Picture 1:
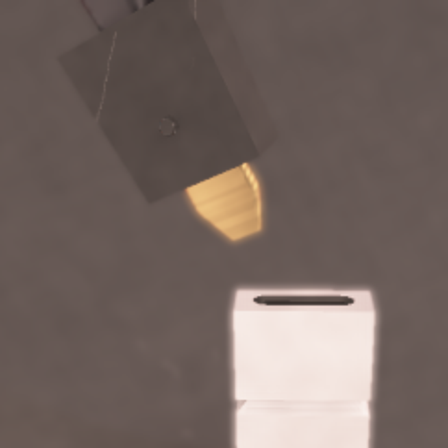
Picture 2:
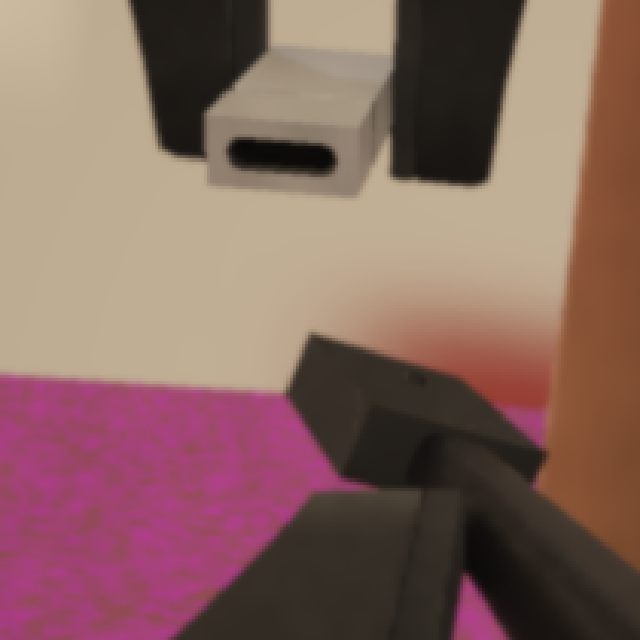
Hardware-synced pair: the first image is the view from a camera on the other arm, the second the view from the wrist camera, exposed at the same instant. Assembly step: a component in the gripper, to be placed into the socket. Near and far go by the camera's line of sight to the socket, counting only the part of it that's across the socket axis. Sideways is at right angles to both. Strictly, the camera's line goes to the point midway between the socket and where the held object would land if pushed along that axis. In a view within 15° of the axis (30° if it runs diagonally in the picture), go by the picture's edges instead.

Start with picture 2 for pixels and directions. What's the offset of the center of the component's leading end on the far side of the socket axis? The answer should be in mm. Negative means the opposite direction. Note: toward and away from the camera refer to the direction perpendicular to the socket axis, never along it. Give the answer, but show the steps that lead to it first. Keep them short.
Picture 2: tip at [346, 354], socket at [281, 157]
Picture 1: tip at [247, 234], socket at [303, 300]
Let g be the gap along the axis, d the offset away from picture 2's camera, and s the offset to the right in picture 2
s ≈ 9.8 mm
In picture 2 it looks 8.3 mm out along the axis: 0.33 g + 0.94 d - 0.14 s = 8.3
In picture 1 it looks 5.4 mm out along the axis: 0.95 g + 0.29 d + 0.13 s = 5.4
Solving: g = 1.3 mm, d = 9.8 mm
So: 9.8
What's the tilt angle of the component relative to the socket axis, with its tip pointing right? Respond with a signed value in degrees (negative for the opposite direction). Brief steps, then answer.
Tip at [346, 354]
30 mm back along its center line: [526, 553]
If it were straight, that would be at [256, 577]
The difference has a component of 229.1 px right
At about 19.05 px/mm, that's 229.1 / 19.05 = 12.0 mm
Its back end leans asin(12.0 / 30) = 24° that way, so its tip points left
So: -24
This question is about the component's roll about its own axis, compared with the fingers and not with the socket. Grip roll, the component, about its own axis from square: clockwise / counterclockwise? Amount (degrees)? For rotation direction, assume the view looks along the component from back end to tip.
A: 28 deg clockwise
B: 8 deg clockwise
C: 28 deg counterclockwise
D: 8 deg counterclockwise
A
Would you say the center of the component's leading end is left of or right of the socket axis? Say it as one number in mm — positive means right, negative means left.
9.8
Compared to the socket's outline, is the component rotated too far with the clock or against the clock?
with
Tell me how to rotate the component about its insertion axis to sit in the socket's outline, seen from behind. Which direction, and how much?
Counterclockwise, 22 degrees
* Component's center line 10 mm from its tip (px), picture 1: [187, 123]
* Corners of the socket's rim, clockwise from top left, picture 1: [258, 296], [348, 297], [349, 304], [257, 303]
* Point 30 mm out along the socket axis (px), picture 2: [162, 322]
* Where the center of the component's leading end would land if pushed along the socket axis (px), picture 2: [349, 346]
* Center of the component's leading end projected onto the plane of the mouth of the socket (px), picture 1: [247, 250]
